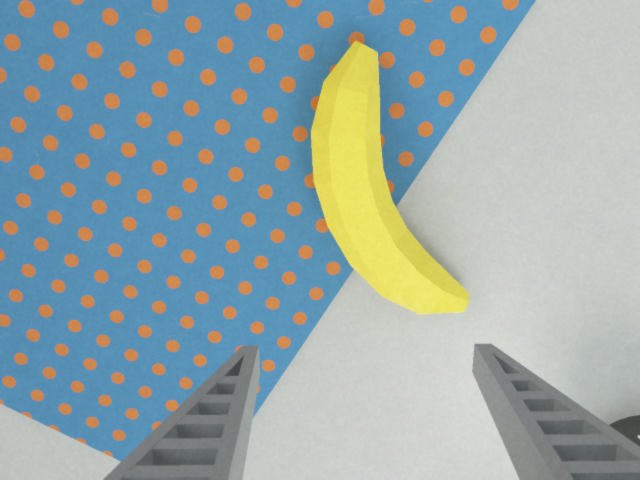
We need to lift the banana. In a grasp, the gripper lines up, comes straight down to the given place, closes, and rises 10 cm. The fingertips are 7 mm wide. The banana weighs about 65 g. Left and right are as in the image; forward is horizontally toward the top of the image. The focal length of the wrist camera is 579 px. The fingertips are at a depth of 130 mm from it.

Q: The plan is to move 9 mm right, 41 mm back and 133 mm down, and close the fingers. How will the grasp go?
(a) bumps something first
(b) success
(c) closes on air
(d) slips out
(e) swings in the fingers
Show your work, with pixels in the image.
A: Open fingertips: [308, 294] and [412, 293]
Their height above the table: 19 mm
Way in: a finger hits the banana at [414, 291].
Answer: a

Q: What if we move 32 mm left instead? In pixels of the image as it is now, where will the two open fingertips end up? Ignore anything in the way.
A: [117, 360] and [331, 357]

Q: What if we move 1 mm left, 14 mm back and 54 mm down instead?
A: [274, 314] and [424, 312]
